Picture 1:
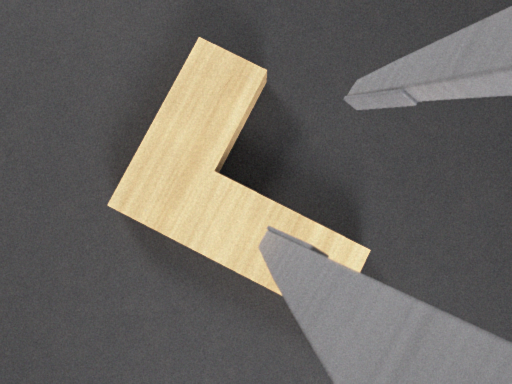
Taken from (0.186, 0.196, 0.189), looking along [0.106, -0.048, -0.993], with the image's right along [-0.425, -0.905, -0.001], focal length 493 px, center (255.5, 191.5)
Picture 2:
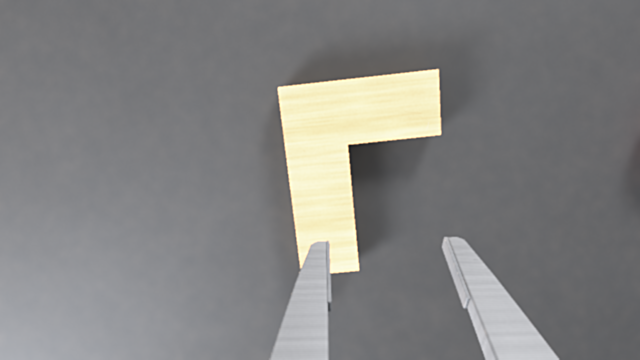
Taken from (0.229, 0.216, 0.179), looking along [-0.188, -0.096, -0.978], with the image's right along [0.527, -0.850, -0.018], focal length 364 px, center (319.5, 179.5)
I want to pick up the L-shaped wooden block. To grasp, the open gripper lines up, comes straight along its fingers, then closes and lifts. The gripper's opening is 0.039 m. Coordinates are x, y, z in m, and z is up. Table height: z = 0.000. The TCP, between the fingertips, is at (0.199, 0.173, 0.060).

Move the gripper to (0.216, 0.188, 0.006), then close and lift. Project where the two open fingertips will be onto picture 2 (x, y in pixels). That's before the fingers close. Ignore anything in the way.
(320, 158) and (401, 156)

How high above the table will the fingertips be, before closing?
0.006 m

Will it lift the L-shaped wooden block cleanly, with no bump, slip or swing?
No.
